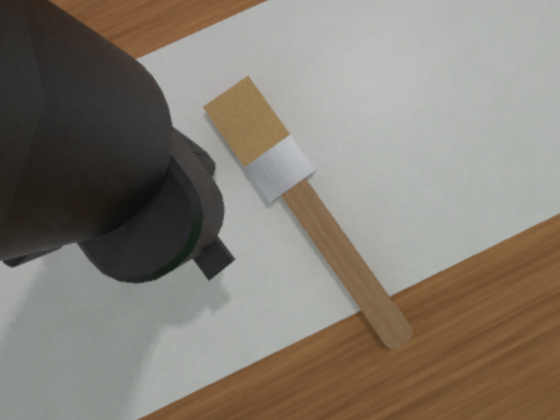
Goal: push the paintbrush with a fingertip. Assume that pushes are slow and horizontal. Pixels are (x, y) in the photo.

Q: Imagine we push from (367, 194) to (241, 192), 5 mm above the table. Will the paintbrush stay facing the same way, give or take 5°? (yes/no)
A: yes
